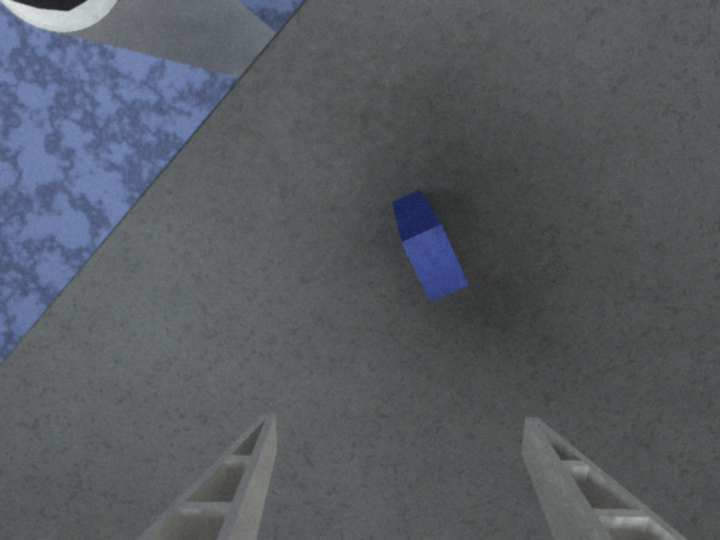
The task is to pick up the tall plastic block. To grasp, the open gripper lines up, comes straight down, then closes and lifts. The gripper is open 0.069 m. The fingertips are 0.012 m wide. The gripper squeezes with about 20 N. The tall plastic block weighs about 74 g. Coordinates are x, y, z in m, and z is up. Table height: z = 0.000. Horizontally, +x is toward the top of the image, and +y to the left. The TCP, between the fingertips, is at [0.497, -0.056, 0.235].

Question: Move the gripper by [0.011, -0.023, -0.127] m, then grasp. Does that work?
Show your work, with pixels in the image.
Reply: Open fingertips: [364, 265] and [500, 266]
Their height above the table: 0.108 m
Way in: clear.
The fingers overlap it by 0.007 m from their tips.
Width at the pads: 0.028 m
Once gripped, the pads press on it head-on.
Weight: about 74 g
Center of mass: [423, 236], 0.003 m horizontally from the middle of where it's gripped
The pads can hold that.
Answer: Yes

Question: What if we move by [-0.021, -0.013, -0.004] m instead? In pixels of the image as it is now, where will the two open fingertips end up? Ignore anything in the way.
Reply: [324, 482] and [555, 486]

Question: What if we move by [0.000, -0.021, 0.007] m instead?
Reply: [348, 449] and [609, 453]

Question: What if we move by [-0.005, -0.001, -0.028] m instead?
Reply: [295, 393] and [502, 396]

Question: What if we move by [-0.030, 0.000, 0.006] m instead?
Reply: [277, 533] and [519, 538]

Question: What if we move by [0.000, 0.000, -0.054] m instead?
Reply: [300, 347] and [483, 349]

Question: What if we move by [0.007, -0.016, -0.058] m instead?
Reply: [342, 326] and [523, 328]
